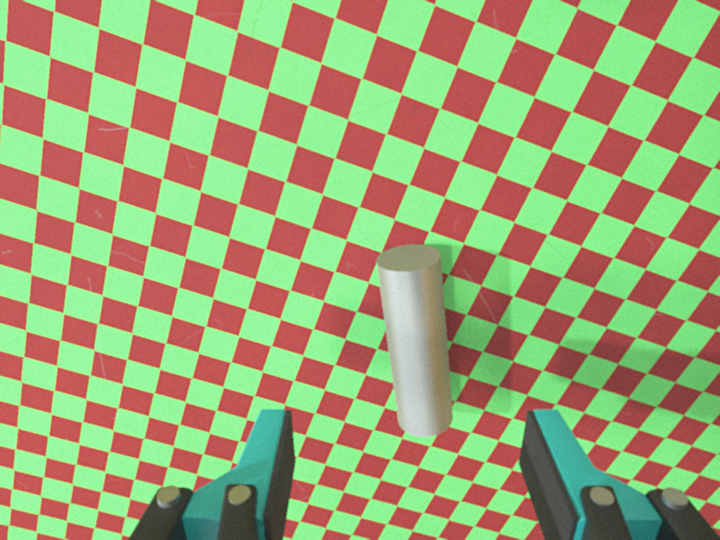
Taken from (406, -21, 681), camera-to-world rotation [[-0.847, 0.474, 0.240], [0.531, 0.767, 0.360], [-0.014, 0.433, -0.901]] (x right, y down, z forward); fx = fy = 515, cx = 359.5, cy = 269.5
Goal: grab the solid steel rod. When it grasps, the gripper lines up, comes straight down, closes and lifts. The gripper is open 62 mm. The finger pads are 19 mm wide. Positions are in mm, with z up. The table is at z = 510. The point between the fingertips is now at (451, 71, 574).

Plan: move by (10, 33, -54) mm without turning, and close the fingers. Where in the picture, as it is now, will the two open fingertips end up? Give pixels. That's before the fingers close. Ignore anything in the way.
(338, 401) and (496, 402)

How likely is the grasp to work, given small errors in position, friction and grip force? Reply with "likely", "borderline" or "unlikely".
likely

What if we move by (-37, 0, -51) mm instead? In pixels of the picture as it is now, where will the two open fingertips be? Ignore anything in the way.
(401, 287) and (583, 286)

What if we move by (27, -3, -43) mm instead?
(242, 373) and (415, 373)

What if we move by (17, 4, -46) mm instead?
(278, 371) and (449, 371)
